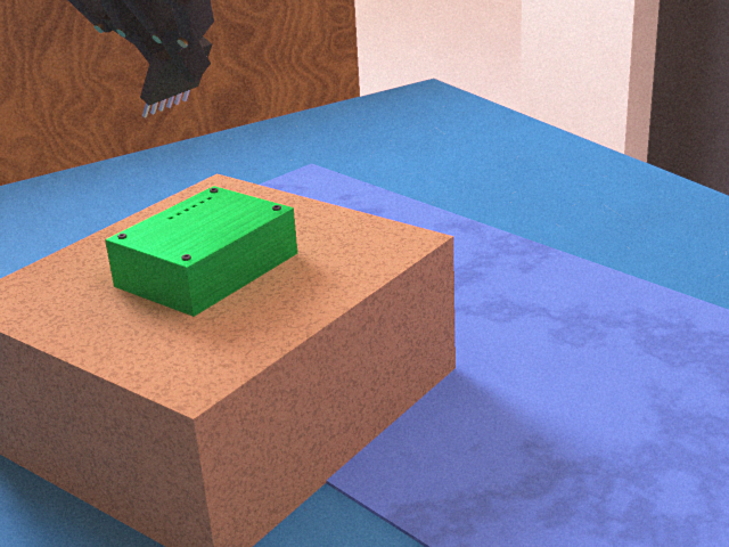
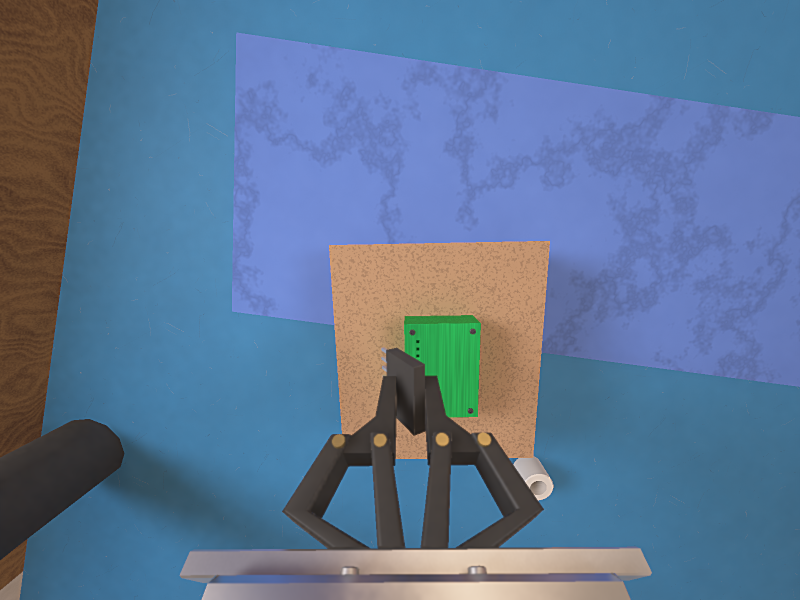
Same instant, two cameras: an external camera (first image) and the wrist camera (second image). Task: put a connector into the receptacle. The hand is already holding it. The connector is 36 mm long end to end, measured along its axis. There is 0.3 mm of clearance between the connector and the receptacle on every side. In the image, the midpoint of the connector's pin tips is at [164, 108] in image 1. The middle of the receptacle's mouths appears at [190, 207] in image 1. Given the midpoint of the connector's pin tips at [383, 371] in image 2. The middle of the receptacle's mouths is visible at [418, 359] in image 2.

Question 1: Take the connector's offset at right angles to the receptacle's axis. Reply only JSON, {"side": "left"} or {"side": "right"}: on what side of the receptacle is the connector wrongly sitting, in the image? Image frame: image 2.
{"side": "left"}
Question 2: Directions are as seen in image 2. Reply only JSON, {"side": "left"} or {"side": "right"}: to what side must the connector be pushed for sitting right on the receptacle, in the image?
{"side": "right"}
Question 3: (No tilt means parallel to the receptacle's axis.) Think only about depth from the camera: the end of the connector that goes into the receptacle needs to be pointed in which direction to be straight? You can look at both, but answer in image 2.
Toward the camera
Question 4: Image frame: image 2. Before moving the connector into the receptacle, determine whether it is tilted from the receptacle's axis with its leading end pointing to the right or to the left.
Left
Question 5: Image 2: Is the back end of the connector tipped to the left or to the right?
right
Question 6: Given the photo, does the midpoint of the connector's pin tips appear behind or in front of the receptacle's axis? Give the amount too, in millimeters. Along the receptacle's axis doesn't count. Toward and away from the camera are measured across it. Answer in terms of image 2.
In front, 9.5 mm
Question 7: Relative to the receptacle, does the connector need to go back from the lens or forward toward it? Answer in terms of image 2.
Back from the lens, 9.5 mm.
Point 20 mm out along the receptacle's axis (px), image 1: [184, 168]
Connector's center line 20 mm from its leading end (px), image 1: [174, 75]
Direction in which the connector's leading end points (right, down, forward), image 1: [-0.36, 0.64, 0.68]
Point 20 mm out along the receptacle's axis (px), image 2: [419, 372]
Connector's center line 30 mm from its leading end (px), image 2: [413, 395]
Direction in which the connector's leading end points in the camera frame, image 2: [-0.50, -0.15, 0.85]
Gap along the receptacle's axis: 42.2 mm
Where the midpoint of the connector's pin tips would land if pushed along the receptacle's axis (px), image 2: [388, 345]
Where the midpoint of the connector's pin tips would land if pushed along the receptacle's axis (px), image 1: [177, 191]
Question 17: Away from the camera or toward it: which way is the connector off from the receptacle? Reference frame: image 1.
away
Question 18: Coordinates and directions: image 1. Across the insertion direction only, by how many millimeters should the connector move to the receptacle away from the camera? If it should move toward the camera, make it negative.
-21.9 mm
